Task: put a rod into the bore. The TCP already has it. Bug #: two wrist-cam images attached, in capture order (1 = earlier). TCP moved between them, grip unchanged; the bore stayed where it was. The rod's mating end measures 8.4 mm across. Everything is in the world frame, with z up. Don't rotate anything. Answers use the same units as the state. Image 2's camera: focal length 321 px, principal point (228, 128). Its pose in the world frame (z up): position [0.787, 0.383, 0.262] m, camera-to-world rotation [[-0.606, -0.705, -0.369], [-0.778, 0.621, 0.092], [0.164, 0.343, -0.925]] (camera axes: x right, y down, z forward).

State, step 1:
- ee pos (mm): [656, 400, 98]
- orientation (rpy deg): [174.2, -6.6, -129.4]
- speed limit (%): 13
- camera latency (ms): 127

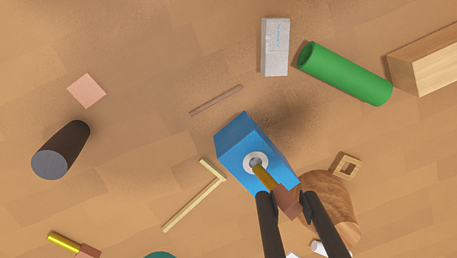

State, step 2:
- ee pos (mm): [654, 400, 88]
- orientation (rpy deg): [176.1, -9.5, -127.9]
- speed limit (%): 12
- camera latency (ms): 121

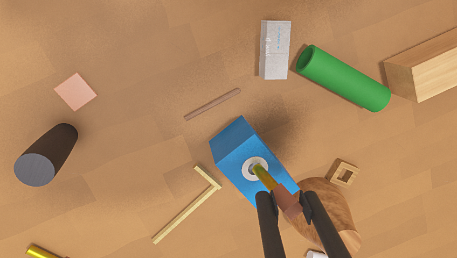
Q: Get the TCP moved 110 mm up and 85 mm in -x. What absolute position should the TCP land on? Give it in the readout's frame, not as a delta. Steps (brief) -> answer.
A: Now at [654, 400, 88]
Move by [-85, 0, 110]
x: 654 - 85 = 569
y: 400 + 0 = 400
z: 88 + 110 = 198
=> [569, 400, 198]

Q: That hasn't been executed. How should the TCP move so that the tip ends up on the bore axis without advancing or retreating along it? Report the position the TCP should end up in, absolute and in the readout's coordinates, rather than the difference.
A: [654, 402, 88]
